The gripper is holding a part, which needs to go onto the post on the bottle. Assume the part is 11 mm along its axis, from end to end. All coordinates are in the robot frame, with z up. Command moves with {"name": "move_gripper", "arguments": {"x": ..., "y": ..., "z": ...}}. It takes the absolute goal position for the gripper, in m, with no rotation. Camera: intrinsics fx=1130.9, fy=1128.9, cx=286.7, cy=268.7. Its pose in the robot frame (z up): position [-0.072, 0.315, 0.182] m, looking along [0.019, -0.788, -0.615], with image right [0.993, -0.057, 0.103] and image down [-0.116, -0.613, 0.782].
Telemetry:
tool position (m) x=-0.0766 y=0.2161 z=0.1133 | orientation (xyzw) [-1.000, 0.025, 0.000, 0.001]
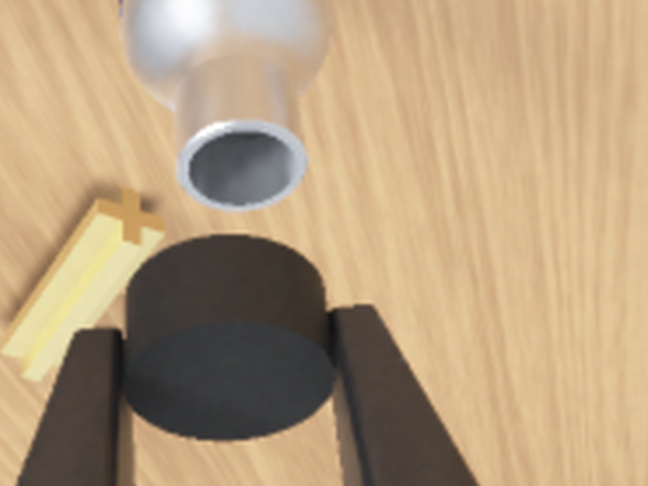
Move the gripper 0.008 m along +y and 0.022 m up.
{"name": "move_gripper", "arguments": {"x": -0.0766, "y": 0.2241, "z": 0.1353}}
